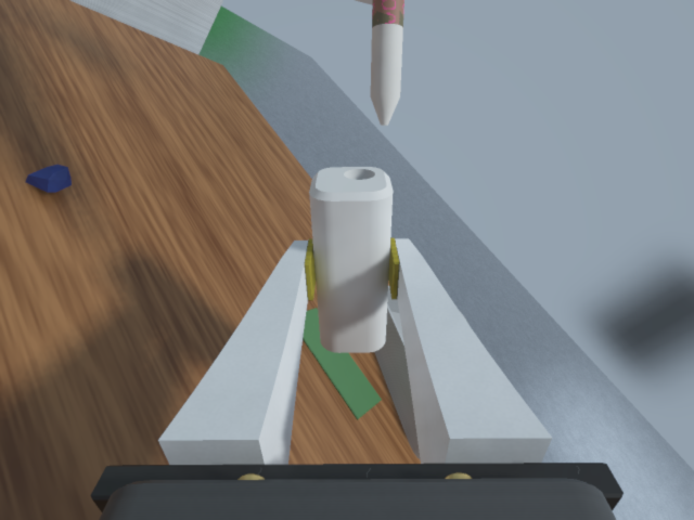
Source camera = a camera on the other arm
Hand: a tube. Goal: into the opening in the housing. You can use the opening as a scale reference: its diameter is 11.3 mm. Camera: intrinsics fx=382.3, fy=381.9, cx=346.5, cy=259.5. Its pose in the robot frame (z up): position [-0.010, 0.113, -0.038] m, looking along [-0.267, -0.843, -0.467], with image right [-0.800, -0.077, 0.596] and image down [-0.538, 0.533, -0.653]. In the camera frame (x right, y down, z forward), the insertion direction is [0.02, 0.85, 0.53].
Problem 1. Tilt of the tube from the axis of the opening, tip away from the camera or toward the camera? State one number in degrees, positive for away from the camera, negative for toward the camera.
-18
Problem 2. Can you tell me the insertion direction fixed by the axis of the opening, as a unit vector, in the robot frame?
[-0.61, 0.00, -0.79]
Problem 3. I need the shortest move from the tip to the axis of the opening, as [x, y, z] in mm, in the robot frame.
[6.4, -8.8, -4.9]
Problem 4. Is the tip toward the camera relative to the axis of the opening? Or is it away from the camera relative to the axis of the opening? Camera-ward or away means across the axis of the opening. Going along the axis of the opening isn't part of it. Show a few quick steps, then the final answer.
Tip at (384, 125), opening at (359, 174)
Gap along the axis ≈ 18.9 mm
Pushed straight in, it lands at (382, 183)
Its miss has a component of 9.2 px toward the camera
Scale that way ≈ 1.02 px/mm
Offset = 9.2 / 1.02 = 9.0 mm
Answer: Toward
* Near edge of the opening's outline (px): (359, 179)
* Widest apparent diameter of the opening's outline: 31 px
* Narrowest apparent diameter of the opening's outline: 11 px
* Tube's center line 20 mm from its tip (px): (386, 53)
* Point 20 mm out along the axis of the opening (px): (359, 115)
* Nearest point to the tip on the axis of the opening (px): (359, 118)
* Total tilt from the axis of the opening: 18°
